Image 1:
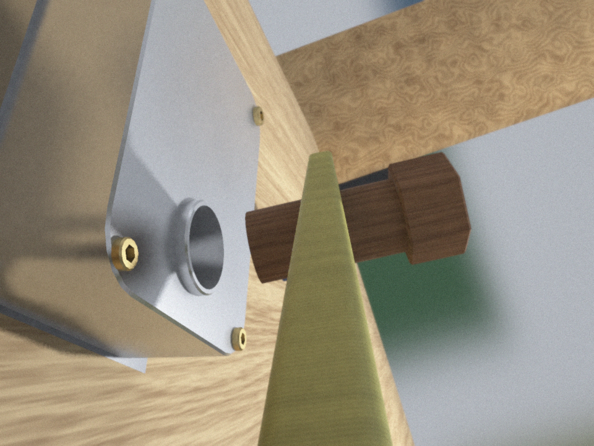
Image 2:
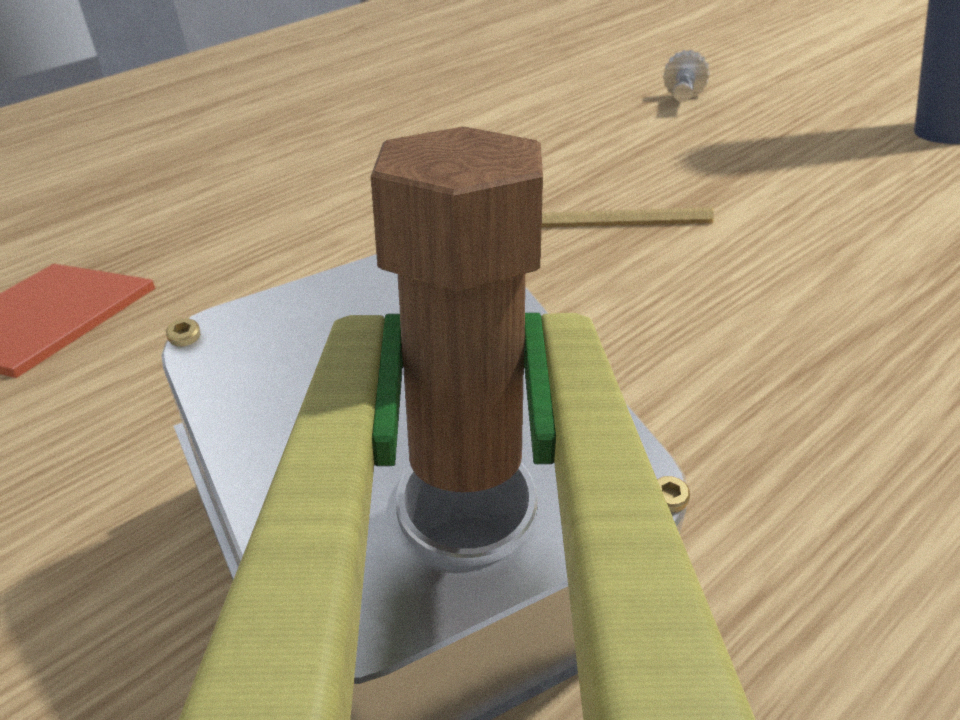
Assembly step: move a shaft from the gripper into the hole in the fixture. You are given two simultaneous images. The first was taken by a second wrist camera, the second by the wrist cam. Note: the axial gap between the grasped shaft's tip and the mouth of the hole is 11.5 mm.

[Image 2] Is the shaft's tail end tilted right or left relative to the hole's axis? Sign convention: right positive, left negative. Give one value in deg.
0
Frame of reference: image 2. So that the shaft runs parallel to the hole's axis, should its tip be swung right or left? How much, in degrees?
0°
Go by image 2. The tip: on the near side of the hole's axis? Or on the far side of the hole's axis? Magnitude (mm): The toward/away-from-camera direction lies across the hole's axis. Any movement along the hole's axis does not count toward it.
2 mm to the near side
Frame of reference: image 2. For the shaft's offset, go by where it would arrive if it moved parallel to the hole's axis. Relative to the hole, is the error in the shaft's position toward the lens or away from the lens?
Toward the lens
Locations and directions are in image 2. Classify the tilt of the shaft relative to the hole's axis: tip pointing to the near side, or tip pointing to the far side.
Near side
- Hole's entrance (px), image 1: (207, 247)
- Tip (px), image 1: (255, 247)
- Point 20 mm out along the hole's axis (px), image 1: (294, 240)
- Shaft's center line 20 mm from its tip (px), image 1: (346, 227)
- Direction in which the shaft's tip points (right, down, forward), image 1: [-0.97, 0.22, 0.07]
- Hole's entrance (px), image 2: (466, 495)
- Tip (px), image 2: (465, 455)
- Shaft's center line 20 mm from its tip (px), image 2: (462, 331)
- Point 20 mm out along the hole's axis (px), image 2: (465, 406)
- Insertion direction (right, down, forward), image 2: [0.00, 0.70, 0.72]
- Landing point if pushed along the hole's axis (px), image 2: (466, 503)
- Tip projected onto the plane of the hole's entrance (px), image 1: (205, 251)
